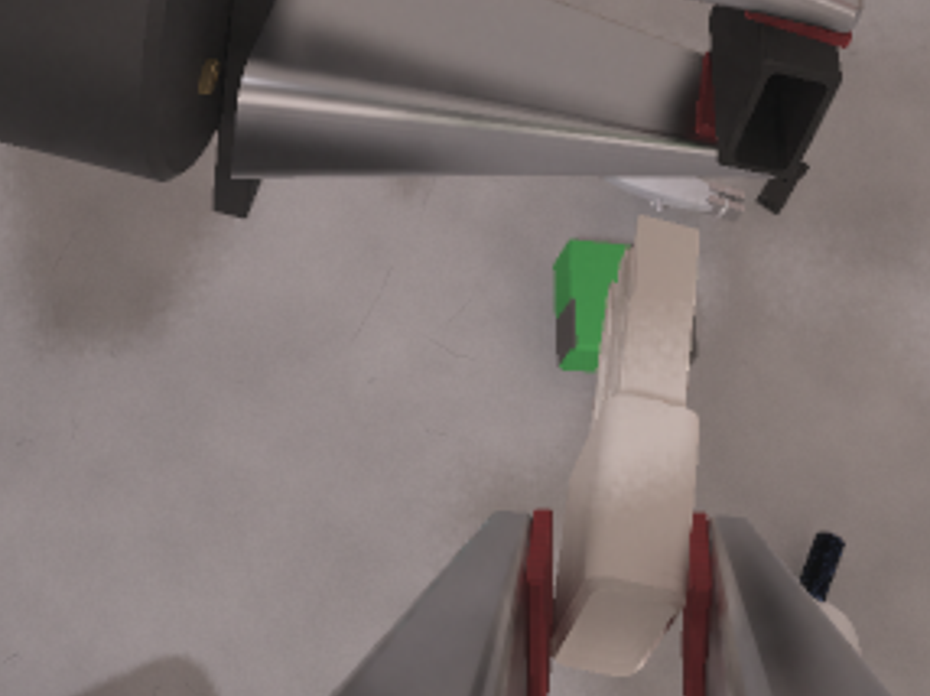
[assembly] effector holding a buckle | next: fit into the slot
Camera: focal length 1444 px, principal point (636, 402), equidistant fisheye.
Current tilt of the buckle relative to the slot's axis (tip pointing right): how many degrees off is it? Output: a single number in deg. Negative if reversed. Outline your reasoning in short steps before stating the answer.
Tip at (652, 260)
50 mm back along its center line: (613, 630)
If it were straight, that would be at (658, 634)
The difference has a component of 44.7 px left
At about 9.87 px/mm, that's 44.7 / 9.87 = 4.5 mm
Its tail end leans asin(4.5 / 50) = 5° that way, so its tip points right
Answer: 5
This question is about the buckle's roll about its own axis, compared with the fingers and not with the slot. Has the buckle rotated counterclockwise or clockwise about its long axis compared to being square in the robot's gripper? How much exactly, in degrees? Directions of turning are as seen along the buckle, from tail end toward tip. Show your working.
Across its tip, its midline runs from (623, 252) to (682, 268)
Square in the fingers, that would run from (622, 258) to (683, 262)
So it's rolled about 15° clockwise
Answer: 15° clockwise
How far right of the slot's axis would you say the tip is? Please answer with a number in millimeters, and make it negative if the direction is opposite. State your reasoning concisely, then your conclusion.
Tip at (652, 260), slot at (778, 123)
Gap along the axis ≈ 21.0 mm
Pushed straight in, it lands at (651, 140)
Its miss has a component of 128.8 px left
Scale that way ≈ 7.7 px/mm
Offset = 128.8 / 7.7 = 16.7 mm
Answer: -16.7
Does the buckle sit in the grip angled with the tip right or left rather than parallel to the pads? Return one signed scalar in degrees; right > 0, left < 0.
4
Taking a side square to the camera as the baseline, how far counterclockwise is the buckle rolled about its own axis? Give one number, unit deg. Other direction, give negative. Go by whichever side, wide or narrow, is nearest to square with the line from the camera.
-12
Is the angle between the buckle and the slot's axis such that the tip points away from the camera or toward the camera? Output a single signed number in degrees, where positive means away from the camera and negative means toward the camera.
1
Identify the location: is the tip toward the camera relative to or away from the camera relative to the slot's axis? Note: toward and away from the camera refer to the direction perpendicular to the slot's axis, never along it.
away
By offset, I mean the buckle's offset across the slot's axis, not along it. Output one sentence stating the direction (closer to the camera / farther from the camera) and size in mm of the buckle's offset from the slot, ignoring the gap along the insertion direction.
The buckle is 1.7 mm farther from the camera.
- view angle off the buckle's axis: 48°
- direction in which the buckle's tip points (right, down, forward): [0.09, -0.80, 0.59]
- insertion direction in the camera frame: [0.00, -0.81, 0.58]
